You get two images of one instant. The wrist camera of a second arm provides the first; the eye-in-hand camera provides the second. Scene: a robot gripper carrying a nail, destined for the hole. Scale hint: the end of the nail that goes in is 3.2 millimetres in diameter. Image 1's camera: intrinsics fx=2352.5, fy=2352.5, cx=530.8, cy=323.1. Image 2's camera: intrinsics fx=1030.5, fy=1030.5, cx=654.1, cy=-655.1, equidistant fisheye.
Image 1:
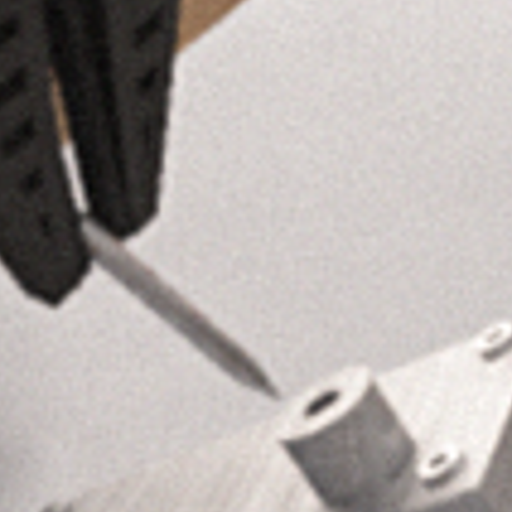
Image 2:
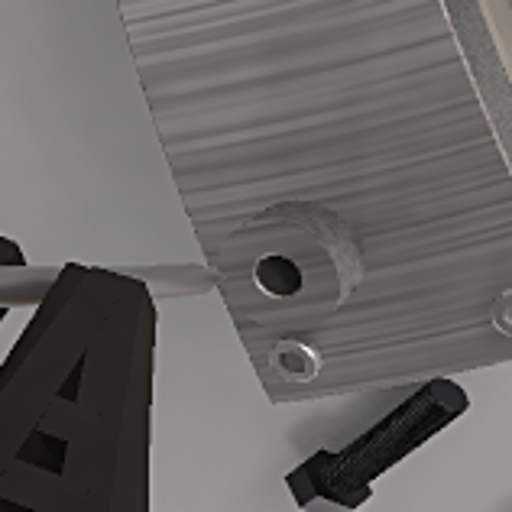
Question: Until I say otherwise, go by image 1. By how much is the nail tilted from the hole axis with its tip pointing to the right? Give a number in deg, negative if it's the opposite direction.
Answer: 15

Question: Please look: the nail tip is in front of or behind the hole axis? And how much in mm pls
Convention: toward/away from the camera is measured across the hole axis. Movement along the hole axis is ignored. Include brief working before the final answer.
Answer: Image 1: tip at (279, 398), hole at (321, 403)
Image 2: tip at (223, 276), hole at (277, 276)
Let g be the gap along the axis, d the offset away from image 1's camera, and s the offset to the right in image 1
s ≈ -3.4 mm
In image 1 it looks 2.8 mm out along the axis: 0.94 g + 0.34 d = 2.8
In image 2 it looks 3.9 mm out along the axis: 0.44 g - 0.89 d - 0.11 s = 3.9
Solving: g = 3.7 mm, d = -2.1 mm
Answer: 2.1 mm in front

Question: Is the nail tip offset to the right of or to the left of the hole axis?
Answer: Left

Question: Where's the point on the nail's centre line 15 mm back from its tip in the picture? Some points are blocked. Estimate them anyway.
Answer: (172, 307)

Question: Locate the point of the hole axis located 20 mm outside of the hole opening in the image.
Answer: (219, 252)

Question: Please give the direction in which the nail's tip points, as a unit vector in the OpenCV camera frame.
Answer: [0.70, 0.63, 0.34]

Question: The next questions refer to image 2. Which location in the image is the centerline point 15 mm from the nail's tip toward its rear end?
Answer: (128, 283)

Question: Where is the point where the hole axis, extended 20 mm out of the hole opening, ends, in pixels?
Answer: (199, 339)

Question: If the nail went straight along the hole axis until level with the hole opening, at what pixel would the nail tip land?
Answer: (237, 266)

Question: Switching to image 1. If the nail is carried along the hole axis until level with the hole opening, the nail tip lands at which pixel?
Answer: (298, 426)
